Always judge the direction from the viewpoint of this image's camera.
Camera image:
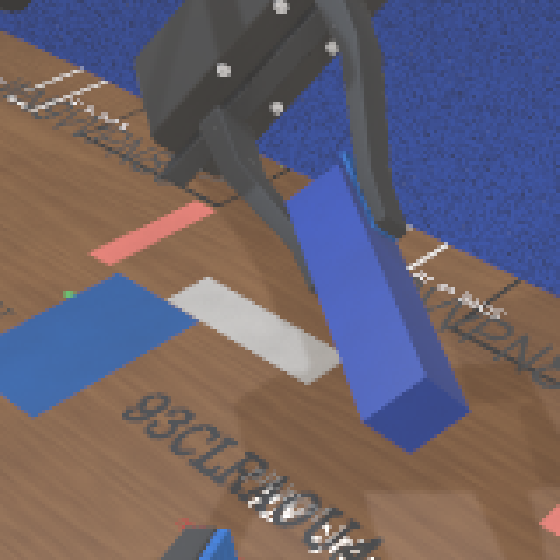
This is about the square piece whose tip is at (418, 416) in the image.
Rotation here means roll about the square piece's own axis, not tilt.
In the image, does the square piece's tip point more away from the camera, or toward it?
toward

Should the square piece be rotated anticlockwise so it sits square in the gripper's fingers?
yes
